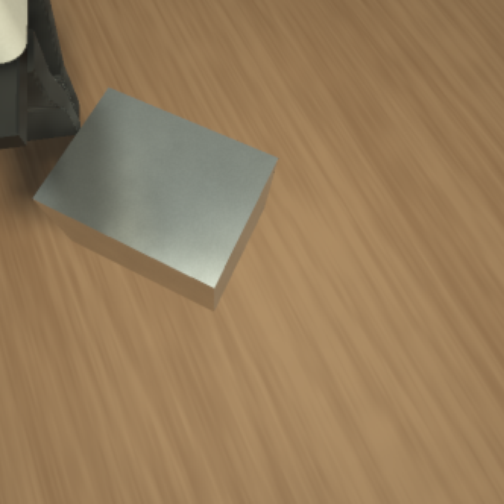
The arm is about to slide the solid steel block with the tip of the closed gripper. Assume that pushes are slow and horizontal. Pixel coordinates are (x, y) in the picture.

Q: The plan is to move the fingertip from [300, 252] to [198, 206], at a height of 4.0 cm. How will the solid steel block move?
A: It slides along with almost no turn.
